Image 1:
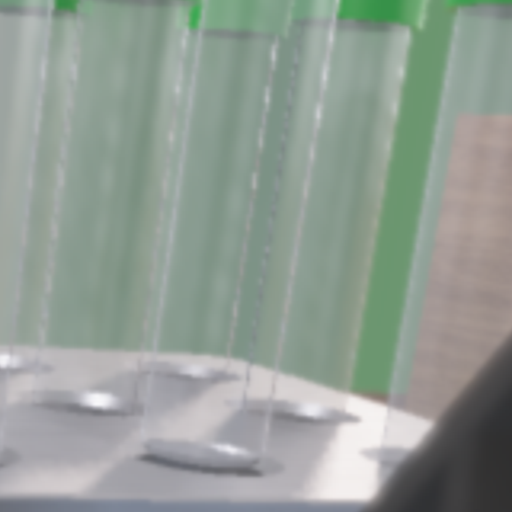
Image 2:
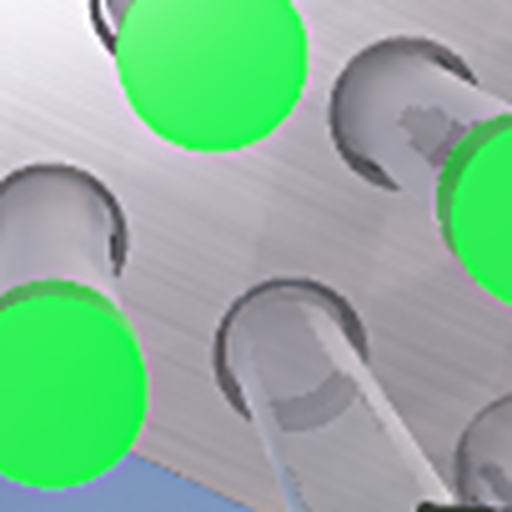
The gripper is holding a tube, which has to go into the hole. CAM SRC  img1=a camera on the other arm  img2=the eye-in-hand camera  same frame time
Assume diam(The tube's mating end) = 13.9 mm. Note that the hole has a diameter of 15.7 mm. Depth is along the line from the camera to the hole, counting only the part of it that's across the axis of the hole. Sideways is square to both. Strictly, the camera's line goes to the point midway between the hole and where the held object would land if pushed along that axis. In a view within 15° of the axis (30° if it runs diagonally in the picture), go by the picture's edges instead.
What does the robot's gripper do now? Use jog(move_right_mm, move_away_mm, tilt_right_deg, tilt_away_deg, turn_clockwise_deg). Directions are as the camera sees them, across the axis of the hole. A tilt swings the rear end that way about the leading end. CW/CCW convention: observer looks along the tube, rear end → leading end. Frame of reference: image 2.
jog(0.2, 0.1, -1, 0, 0)
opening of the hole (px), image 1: x=200, y=456
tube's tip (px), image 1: x=200, y=455
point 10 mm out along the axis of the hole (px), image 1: x=213, y=370
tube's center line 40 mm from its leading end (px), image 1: x=255, y=96
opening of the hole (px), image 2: x=290, y=354
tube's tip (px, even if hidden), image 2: x=289, y=355
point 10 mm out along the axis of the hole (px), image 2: x=303, y=380
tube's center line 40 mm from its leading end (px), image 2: x=352, y=476
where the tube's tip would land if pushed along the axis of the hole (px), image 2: x=288, y=355
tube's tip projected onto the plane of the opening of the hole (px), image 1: x=200, y=457
